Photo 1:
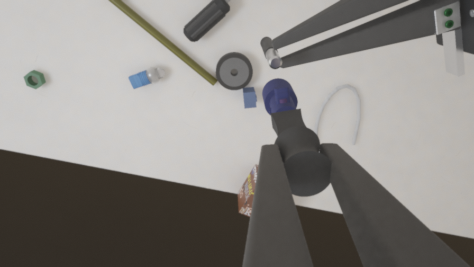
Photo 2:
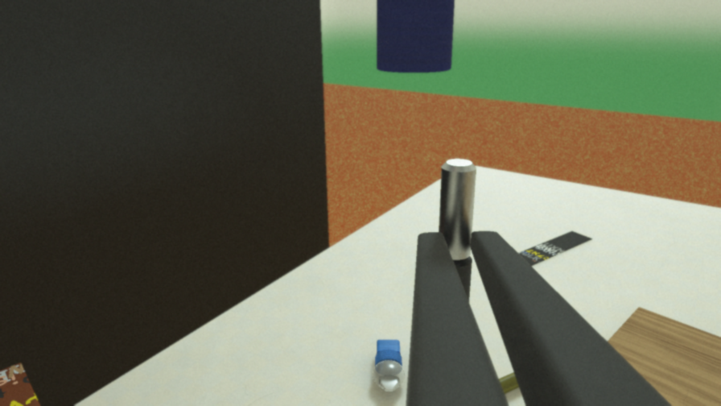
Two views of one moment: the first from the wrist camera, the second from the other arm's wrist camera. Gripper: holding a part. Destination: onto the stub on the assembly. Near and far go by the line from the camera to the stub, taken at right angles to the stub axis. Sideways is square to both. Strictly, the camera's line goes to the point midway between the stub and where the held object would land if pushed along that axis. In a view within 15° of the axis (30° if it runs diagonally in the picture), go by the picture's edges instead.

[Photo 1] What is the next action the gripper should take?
Shift the part 0.6 cm to the right and 1.2 cm nearer to the camera. Then slide it straight on.
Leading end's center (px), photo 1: [277, 92]
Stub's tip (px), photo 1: [275, 63]
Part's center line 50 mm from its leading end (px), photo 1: [289, 125]
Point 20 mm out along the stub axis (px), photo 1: [279, 70]
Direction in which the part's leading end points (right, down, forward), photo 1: [-0.01, -0.43, 0.90]
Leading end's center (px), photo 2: [413, 69]
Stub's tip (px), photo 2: [459, 162]
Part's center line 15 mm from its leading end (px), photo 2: [415, 6]
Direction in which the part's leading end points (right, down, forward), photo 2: [0.01, 0.94, 0.34]
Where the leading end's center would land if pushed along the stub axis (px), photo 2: [411, 157]
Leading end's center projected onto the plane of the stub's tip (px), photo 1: [273, 82]
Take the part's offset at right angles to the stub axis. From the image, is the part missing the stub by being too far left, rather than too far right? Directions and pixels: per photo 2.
Yes
